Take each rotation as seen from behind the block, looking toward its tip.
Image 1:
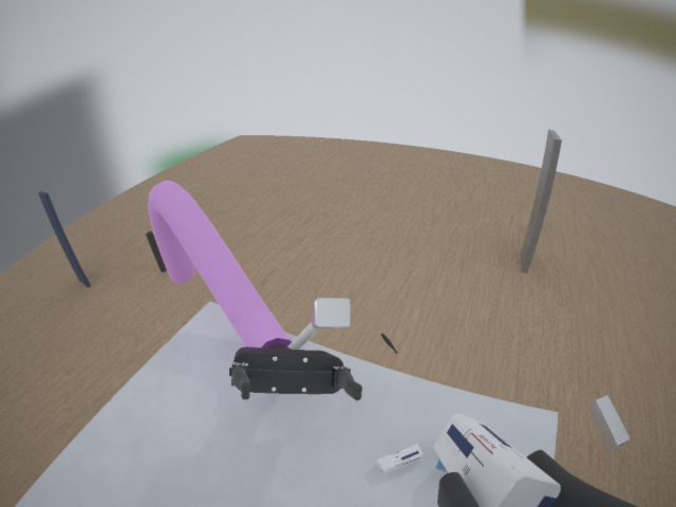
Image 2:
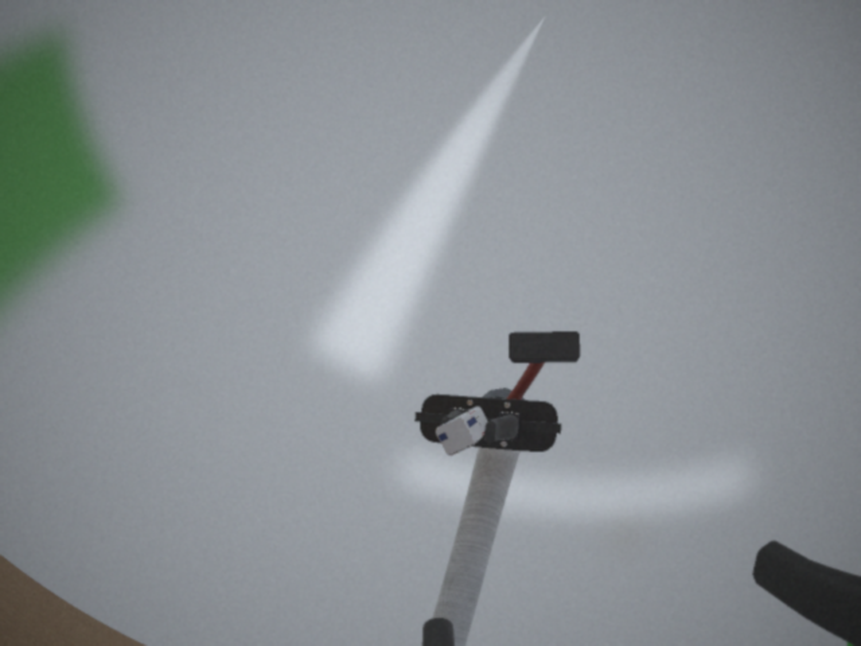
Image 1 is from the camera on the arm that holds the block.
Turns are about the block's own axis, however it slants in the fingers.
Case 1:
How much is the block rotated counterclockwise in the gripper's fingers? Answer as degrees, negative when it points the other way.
-31.2
